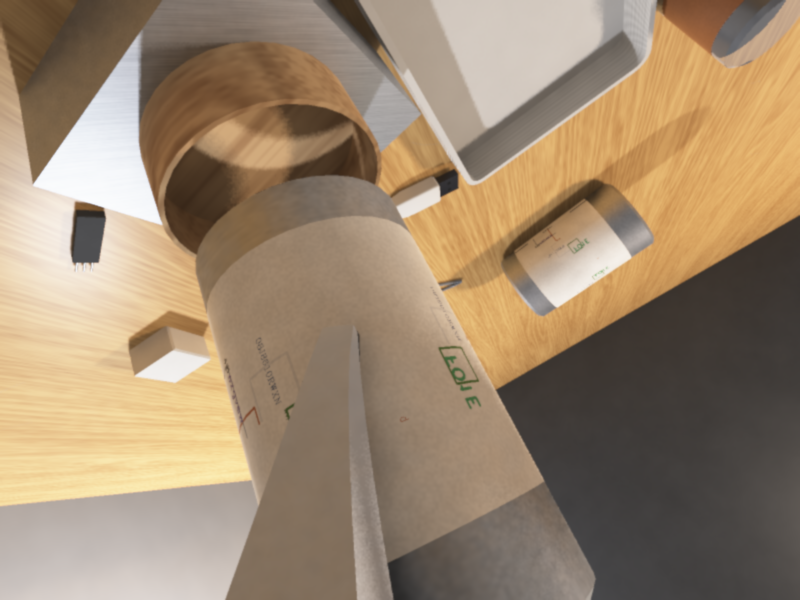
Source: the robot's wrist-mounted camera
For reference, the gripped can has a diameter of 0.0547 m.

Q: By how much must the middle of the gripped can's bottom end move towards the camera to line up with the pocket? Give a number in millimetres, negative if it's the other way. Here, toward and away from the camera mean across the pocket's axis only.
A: +8
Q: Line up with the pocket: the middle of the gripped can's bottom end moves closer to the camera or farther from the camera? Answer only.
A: Closer
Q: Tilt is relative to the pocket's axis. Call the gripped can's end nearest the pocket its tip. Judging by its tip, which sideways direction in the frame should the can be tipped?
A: Left
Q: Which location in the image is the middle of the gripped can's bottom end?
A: [302, 247]
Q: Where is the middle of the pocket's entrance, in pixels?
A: [280, 198]
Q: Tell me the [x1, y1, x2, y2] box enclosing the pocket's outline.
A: [165, 104, 377, 266]
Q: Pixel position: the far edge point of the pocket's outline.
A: [306, 253]
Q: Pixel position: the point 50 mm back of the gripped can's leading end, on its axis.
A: [371, 418]
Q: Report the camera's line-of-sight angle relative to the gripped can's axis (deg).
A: 55 degrees
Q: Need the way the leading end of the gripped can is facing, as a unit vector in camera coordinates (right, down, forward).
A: [-0.40, -0.82, 0.41]
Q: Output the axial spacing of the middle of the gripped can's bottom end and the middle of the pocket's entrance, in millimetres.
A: 11 mm
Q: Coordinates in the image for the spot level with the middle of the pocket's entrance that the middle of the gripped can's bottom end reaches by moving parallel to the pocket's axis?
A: [288, 216]
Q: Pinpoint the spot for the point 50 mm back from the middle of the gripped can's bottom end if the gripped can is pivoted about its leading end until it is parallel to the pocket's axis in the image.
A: [380, 414]
